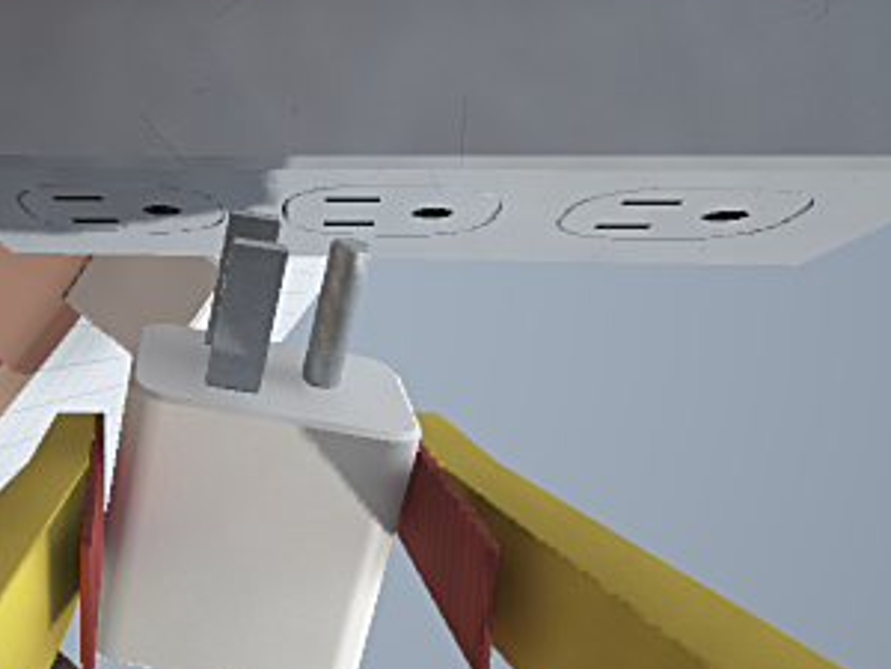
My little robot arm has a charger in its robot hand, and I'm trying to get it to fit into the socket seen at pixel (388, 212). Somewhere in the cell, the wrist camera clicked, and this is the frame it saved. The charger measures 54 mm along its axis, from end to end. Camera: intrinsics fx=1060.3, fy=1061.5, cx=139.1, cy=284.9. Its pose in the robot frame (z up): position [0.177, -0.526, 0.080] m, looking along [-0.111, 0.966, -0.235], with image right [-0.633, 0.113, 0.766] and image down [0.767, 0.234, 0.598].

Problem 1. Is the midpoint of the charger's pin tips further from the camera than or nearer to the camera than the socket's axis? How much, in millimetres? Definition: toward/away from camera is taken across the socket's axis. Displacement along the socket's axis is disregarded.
nearer, 25 mm
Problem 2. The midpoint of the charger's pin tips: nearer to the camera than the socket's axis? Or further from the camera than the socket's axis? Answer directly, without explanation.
nearer
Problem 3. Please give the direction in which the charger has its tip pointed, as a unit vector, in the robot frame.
[-0.78, -0.51, -0.36]
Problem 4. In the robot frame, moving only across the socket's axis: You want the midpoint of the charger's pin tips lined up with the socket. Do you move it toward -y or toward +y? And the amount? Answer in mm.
+y, 24 mm
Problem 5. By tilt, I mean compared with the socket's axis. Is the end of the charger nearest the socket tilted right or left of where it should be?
right
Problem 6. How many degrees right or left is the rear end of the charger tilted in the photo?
11.7° left.
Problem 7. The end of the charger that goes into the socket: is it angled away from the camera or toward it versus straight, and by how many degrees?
Toward the camera, 28.2°
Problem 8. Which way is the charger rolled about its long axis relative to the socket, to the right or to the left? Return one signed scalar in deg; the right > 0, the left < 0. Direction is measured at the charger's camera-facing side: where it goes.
8.2
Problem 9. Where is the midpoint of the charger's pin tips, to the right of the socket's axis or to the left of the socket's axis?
left
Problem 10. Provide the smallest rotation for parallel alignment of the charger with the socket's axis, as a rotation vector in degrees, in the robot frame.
[17, -10, -23]
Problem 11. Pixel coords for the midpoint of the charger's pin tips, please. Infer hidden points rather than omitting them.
[302, 233]
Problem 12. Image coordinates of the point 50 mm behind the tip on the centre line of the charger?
[223, 596]
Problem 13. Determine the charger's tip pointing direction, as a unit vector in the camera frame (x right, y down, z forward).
[0.16, -0.93, -0.32]
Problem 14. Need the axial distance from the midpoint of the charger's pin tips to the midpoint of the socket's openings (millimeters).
9 mm
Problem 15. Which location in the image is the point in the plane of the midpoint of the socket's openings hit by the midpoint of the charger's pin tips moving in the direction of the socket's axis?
[303, 157]
